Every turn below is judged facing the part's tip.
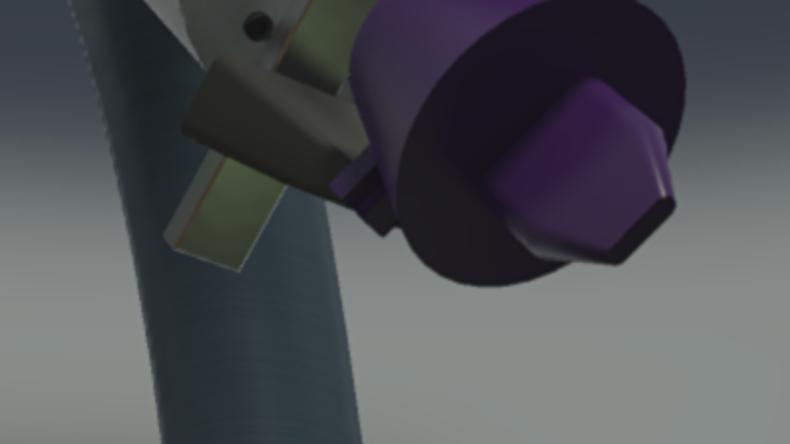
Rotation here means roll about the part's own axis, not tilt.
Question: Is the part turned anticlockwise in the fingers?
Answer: no
